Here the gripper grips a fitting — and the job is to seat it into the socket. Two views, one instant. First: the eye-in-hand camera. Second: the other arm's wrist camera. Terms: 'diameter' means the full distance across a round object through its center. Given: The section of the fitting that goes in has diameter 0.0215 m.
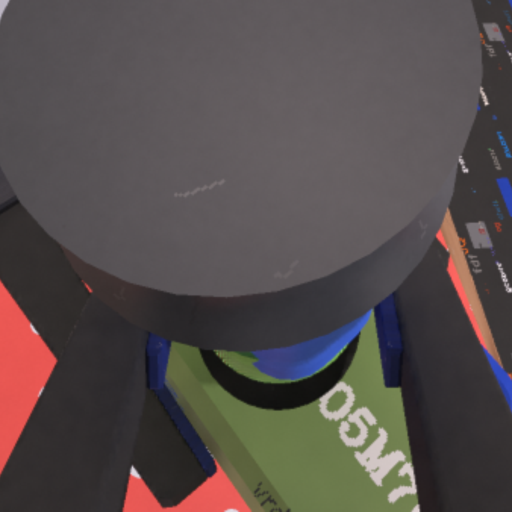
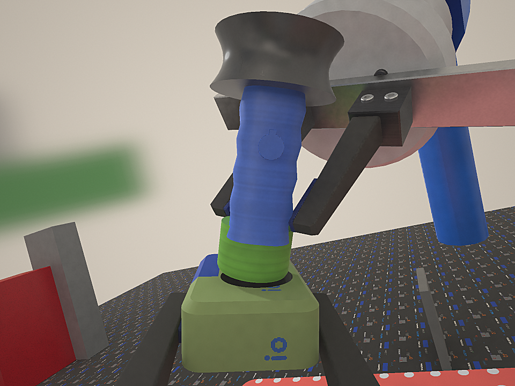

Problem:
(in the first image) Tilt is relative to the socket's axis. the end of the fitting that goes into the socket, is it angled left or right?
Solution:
right
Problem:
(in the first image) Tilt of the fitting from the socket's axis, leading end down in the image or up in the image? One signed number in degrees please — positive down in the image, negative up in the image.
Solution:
+0.1
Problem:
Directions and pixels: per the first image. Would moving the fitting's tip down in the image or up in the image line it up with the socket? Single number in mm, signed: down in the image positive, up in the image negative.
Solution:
+2.1
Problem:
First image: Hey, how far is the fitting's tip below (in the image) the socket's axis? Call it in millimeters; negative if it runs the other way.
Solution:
-2.1
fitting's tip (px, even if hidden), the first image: (280, 296)
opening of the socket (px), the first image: (278, 318)
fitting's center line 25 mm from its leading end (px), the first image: (269, 233)
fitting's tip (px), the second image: (252, 268)
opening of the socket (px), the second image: (256, 275)
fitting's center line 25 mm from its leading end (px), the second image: (261, 186)
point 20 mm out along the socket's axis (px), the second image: (256, 210)
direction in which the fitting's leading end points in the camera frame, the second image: [-0.11, 0.99, 0.12]
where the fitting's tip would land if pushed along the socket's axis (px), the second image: (252, 277)
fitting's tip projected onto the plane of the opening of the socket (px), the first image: (278, 301)
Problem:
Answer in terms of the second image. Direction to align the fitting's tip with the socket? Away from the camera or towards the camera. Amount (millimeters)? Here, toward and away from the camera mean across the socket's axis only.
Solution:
1.7 mm away
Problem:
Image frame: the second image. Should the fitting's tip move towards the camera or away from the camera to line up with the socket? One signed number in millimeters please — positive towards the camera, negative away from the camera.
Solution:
-1.7
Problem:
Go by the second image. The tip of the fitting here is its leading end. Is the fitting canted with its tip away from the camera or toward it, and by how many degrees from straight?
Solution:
Tip away from the camera, 5.1°
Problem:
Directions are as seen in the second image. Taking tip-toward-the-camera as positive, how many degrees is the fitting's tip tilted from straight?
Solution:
-5.1 degrees
